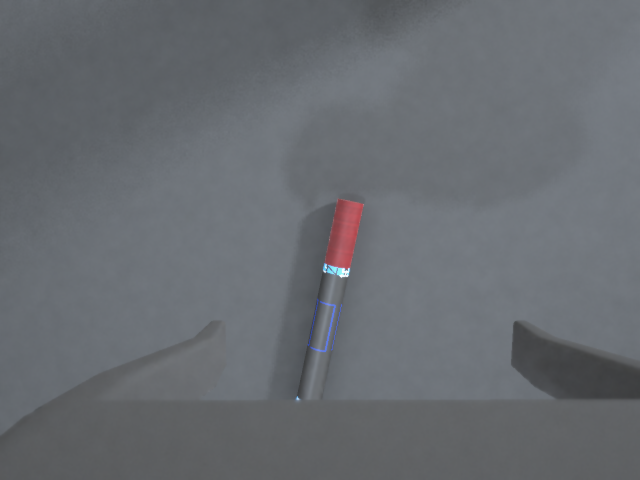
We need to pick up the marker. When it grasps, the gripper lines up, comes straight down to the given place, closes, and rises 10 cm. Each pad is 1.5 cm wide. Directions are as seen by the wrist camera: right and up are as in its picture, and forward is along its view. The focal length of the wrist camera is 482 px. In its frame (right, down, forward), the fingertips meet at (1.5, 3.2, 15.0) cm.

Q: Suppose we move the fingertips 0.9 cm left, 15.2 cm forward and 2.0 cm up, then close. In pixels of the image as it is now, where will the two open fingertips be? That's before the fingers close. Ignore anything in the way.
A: (258, 259) and (400, 259)

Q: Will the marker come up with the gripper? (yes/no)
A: yes

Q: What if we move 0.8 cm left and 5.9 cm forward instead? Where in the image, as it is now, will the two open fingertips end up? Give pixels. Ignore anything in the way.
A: (233, 314) and (439, 314)

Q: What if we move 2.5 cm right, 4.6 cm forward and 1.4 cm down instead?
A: (310, 353) and (529, 353)
